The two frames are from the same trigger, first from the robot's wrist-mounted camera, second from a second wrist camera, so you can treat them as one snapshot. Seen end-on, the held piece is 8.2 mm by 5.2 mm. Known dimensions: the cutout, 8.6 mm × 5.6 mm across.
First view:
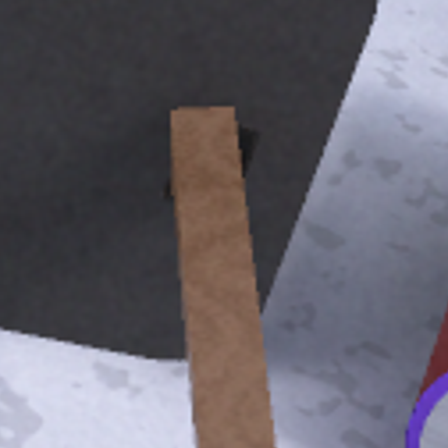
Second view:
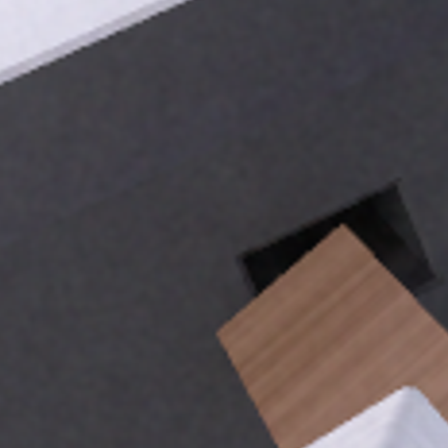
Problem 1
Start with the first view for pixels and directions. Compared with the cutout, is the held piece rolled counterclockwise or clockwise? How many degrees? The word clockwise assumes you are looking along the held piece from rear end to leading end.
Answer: 15.7° counterclockwise

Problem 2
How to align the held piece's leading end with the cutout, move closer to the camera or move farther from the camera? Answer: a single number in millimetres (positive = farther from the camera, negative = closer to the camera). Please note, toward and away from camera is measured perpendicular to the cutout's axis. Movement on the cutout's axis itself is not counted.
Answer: 2.5

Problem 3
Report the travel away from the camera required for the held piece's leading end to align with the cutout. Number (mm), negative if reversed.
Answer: 2.5

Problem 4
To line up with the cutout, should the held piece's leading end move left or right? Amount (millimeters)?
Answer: 0.7 mm right

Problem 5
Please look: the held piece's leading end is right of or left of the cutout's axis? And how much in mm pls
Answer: 0.7 mm left

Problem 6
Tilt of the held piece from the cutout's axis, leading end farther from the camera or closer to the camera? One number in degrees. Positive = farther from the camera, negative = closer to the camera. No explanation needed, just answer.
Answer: -1.2
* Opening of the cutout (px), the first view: (210, 165)
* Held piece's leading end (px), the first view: (202, 145)
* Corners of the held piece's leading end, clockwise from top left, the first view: (169, 108), (233, 104), (234, 181), (172, 184)
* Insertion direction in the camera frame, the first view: [0.00, -0.61, 0.79]
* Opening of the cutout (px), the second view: (341, 270)
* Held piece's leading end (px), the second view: (311, 314)
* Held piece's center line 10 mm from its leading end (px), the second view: (347, 362)
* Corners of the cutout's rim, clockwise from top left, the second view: (242, 260), (397, 185), (437, 280), (285, 354)
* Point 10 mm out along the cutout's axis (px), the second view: (387, 331)
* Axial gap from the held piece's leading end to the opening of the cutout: 0.5 mm
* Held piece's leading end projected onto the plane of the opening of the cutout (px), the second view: (310, 311)
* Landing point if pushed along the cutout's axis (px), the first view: (202, 141)

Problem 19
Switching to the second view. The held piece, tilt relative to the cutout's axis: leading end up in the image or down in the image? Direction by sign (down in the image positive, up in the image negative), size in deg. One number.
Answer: 4.9

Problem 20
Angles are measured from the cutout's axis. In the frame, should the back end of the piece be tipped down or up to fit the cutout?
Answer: down
